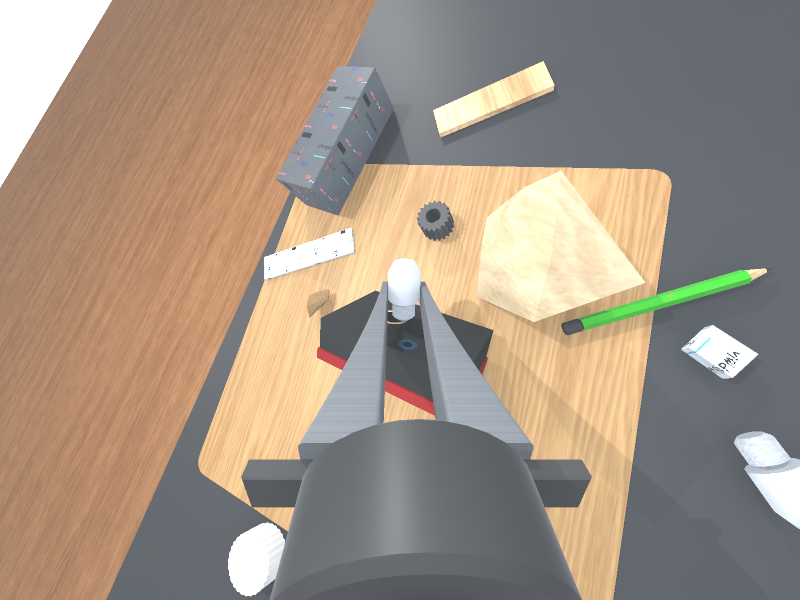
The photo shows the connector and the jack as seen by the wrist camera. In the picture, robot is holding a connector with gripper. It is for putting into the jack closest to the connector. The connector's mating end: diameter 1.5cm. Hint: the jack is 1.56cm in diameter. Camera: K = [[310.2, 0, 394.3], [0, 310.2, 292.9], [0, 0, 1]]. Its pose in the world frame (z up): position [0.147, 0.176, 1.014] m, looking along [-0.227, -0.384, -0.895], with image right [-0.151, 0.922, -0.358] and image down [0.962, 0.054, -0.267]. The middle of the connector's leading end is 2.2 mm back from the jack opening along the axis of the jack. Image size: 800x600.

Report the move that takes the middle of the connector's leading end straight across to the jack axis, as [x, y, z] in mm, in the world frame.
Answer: [-0.9, -7.0, 1.2]
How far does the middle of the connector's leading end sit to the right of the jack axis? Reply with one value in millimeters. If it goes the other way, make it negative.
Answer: 7
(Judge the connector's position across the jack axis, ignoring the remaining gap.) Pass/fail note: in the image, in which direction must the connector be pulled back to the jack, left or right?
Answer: Left
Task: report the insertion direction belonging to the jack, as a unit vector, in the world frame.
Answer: [0.81, -0.20, -0.55]
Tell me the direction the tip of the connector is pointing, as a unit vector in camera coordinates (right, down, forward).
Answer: [0.00, 0.89, 0.45]
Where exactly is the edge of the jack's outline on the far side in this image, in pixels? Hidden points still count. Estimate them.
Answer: x=393, y=312
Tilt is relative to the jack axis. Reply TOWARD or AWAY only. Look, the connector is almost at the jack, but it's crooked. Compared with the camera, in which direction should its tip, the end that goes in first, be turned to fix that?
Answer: TOWARD
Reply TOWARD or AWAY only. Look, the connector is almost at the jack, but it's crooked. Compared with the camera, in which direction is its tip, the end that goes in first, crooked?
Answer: AWAY
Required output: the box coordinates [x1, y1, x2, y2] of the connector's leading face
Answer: [395, 312, 411, 320]
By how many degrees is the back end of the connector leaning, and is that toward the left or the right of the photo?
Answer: 6°, toward the left.
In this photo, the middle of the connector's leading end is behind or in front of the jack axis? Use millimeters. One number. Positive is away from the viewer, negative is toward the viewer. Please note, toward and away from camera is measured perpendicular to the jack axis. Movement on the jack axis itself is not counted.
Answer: -2
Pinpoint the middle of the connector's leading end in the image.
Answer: x=403, y=316
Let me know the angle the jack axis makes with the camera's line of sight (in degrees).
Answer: 63
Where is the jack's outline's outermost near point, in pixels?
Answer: x=392, y=322
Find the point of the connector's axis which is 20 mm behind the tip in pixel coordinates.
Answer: x=403, y=289
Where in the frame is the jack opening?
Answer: x=393, y=317
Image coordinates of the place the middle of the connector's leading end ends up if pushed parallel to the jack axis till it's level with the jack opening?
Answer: x=403, y=319
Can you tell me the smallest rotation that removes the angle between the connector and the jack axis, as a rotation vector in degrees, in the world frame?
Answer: [-3, -6, -3]
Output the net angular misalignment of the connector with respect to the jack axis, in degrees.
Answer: 7
